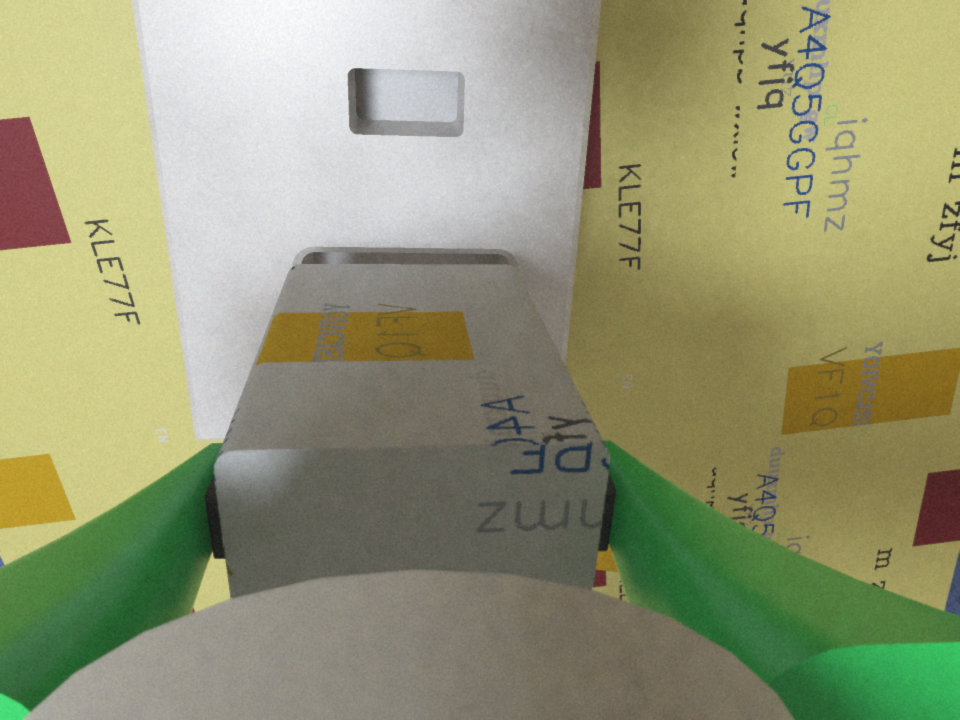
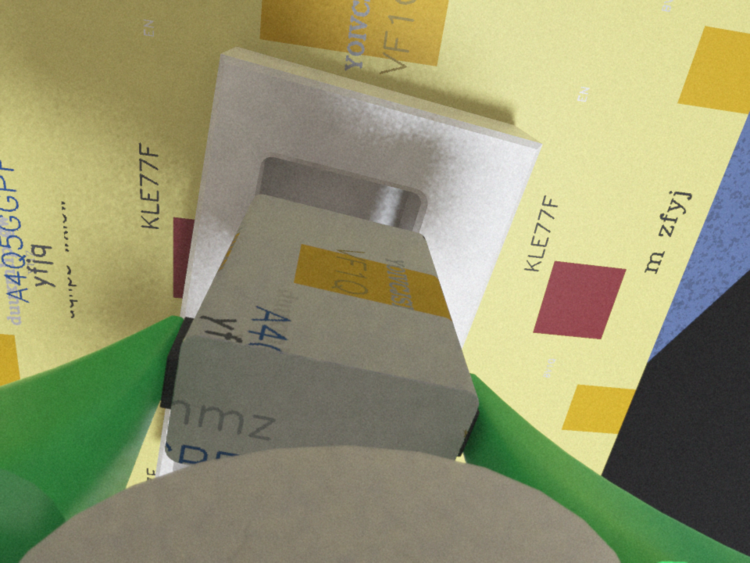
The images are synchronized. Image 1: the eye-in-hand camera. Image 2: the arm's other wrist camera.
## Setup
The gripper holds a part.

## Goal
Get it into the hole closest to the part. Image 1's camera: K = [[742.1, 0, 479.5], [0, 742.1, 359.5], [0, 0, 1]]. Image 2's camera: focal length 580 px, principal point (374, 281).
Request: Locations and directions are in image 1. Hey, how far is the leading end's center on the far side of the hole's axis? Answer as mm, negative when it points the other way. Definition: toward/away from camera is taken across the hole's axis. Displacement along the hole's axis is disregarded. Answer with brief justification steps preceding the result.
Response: Image 1: leading end at (405, 321), hole at (407, 309)
Image 2: leading end at (331, 257), hole at (334, 218)
Let g be the gap along the axis, d the offset away from image 1's camera, and s the offset to the right in image 1
s ≈ -0.4 mm
In image 1 it looks 3.0 mm out along the axis: 0.37 g + 0.93 d = 3.0
In image 2 it looks 11.6 mm out along the axis: 0.33 g - 0.91 d - 0.24 s = 11.6
Solving: g = 20.9 mm, d = -5.1 mm
Answer: -5.1
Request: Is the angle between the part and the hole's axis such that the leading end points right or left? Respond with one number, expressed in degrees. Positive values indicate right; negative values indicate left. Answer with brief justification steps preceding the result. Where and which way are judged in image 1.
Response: Leading end at (405, 321)
50 mm back along its center line: (411, 427)
If it were straight, that would be at (404, 428)
The difference has a component of 6.9 px right
At about 5.64 px/mm, that's 6.9 / 5.64 = 1.2 mm
Its tail end leans asin(1.2 / 50) = 1° that way, so its leading end points left
Answer: -1
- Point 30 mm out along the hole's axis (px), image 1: (407, 356)
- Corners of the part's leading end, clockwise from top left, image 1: (286, 263), (520, 264), (513, 374), (294, 377)
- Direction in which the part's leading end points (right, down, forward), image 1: [-0.11, -0.42, 0.90]
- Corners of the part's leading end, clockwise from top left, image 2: (253, 191), (428, 235), (401, 315), (236, 278)
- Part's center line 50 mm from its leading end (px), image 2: (326, 342)
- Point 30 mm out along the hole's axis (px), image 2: (334, 253)
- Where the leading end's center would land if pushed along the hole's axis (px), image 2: (331, 232)
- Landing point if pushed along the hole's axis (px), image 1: (405, 291)
